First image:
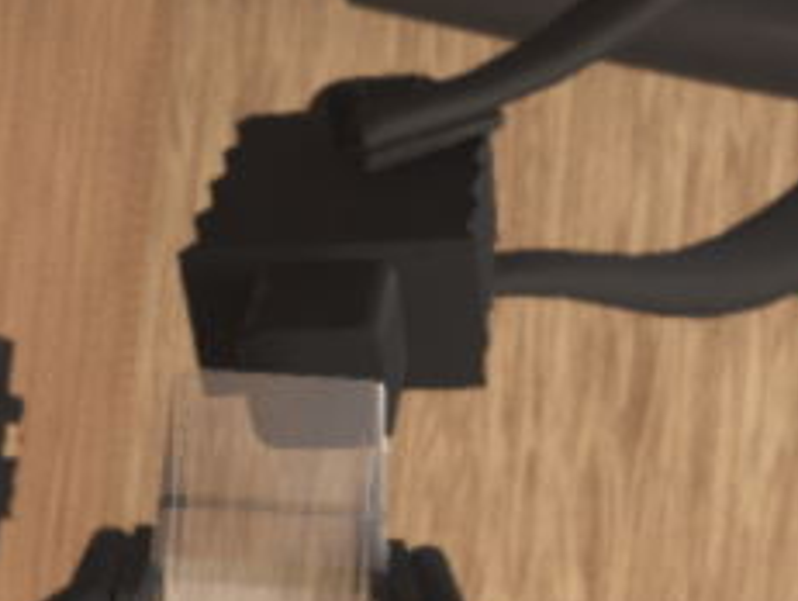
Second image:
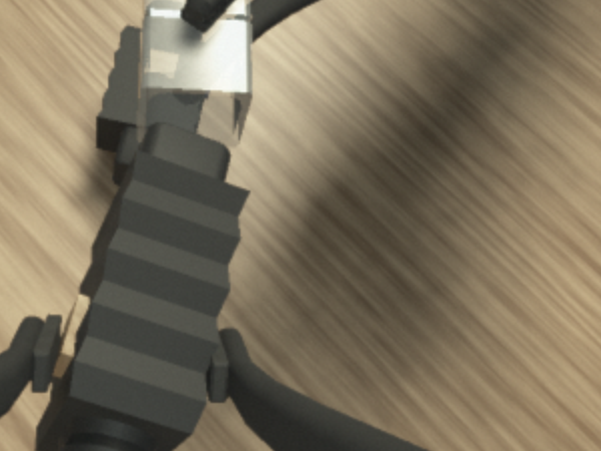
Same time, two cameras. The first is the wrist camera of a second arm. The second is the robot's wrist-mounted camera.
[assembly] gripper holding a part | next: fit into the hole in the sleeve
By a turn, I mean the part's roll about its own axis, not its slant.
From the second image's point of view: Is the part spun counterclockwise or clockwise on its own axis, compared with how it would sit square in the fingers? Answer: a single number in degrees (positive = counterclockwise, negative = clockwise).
-13

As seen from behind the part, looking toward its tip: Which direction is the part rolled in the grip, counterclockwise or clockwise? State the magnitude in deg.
Clockwise, 13°

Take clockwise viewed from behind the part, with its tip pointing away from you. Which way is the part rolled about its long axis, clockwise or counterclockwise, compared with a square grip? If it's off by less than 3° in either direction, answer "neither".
Clockwise

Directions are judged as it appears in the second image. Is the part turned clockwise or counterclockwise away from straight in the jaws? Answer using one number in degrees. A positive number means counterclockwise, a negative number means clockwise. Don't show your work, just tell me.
-13
